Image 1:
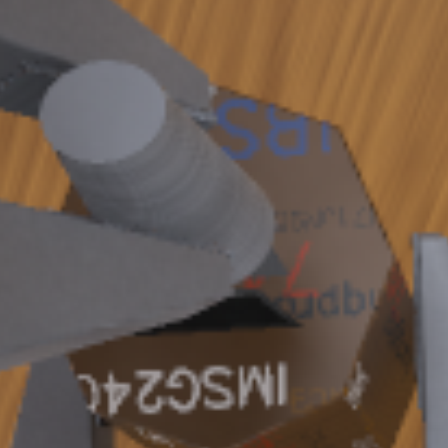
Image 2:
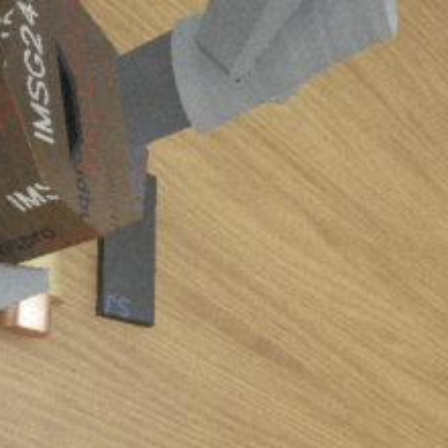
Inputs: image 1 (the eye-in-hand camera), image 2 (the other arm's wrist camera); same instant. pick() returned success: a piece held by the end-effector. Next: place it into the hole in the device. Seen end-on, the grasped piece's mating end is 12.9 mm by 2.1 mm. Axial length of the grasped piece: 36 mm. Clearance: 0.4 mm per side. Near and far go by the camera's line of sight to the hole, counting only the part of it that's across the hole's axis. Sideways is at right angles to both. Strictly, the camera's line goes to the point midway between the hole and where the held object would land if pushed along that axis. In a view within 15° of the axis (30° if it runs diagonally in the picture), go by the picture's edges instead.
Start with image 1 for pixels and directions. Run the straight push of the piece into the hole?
Not yet. Move the piece 2.7 mm to the left and 1.5 mm toward the bottom of the picture. Then slide it straight in.
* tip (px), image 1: [221, 268]
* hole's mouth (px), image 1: [213, 311]
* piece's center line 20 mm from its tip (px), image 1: [162, 191]
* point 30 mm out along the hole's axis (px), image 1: [123, 203]
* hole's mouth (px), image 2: [71, 105]
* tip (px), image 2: [125, 107]
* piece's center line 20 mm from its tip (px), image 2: [258, 48]
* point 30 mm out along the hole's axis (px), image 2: [266, 14]
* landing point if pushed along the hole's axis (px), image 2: [79, 127]
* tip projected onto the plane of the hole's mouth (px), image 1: [240, 294]
